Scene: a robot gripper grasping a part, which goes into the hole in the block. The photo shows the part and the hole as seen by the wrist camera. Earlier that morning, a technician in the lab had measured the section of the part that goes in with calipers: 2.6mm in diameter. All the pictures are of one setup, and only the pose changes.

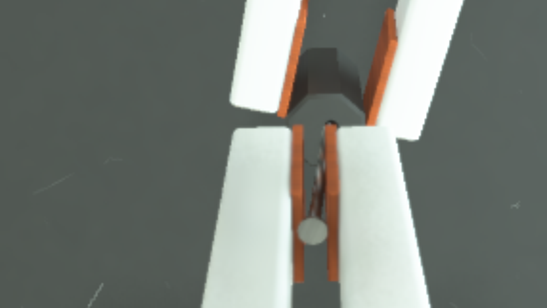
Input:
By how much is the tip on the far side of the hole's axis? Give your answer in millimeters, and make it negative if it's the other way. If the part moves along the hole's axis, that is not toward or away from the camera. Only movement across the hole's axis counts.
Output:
-2.2
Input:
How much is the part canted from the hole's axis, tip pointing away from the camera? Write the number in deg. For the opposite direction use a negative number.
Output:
+4
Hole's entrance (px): (330, 127)
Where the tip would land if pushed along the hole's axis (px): (328, 119)
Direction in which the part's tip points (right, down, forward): [-0.01, -0.37, 0.93]

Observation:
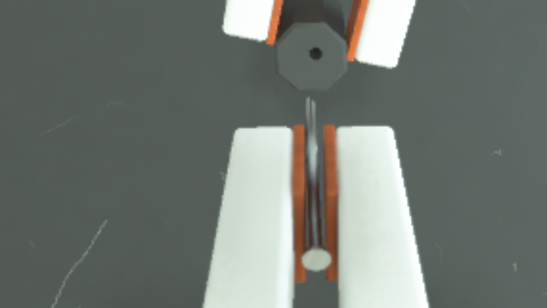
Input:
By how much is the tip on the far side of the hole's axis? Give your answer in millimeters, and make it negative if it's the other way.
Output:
+0.3
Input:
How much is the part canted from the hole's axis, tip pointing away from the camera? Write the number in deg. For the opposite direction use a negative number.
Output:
-8
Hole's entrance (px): (315, 54)
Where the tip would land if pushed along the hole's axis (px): (309, 55)
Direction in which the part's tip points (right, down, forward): [-0.10, -0.58, 0.81]

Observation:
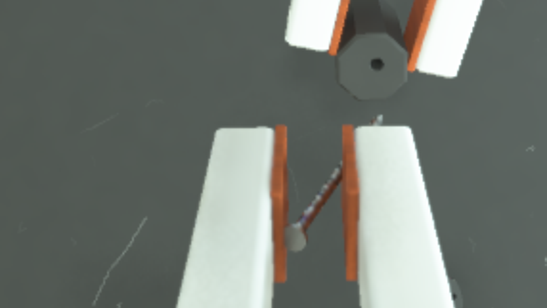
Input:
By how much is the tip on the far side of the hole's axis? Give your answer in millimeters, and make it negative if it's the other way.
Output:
+1.3
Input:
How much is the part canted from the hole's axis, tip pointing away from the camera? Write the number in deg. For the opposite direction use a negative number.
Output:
+6
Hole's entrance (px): (376, 64)
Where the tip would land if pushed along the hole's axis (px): (373, 69)
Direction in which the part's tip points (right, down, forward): [0.28, -0.43, 0.86]

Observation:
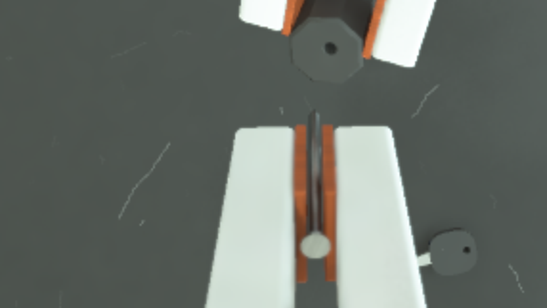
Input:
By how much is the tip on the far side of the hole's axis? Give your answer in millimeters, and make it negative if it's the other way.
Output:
+3.0
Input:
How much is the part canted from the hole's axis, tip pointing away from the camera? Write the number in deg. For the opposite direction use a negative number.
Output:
+11
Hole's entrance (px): (329, 48)
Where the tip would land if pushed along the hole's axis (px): (330, 58)
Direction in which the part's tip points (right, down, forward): [-0.08, -0.47, 0.88]

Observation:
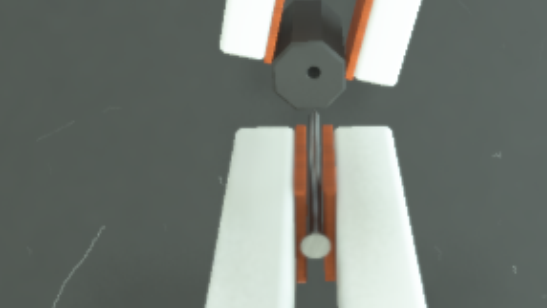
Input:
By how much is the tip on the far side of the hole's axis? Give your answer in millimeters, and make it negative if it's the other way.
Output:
0.0
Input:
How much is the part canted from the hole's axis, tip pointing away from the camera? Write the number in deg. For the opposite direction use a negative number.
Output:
0
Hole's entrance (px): (313, 72)
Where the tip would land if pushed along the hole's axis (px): (313, 72)
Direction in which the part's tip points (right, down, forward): [-0.08, -0.47, 0.88]

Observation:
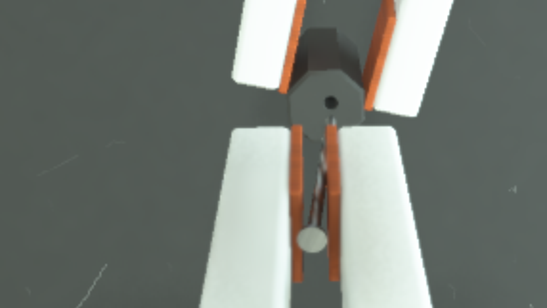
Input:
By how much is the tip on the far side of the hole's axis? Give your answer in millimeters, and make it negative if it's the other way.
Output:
-0.5
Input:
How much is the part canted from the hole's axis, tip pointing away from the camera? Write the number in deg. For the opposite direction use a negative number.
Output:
+1
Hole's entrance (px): (330, 103)
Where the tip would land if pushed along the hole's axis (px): (330, 101)
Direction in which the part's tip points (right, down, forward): [0.00, -0.43, 0.90]

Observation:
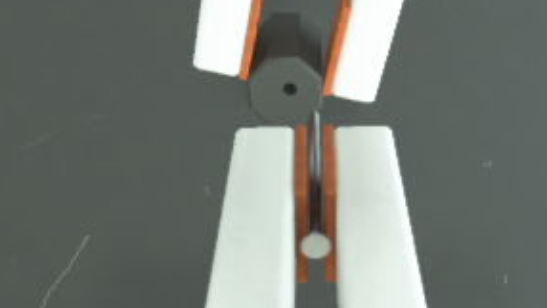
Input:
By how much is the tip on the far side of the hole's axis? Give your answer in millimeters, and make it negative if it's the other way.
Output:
-2.9
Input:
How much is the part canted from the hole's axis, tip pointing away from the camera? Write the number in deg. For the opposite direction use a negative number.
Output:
0
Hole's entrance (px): (289, 89)
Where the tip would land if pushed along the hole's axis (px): (314, 80)
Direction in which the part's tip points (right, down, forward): [-0.08, -0.47, 0.88]

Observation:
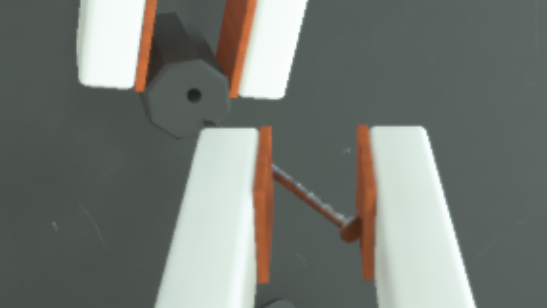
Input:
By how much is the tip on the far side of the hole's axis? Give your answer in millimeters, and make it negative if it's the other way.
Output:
+3.7
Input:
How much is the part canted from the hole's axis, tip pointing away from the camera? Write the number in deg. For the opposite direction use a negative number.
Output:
-6
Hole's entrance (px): (193, 95)
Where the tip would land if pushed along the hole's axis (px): (197, 108)
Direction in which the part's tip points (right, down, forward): [-0.65, -0.38, 0.66]
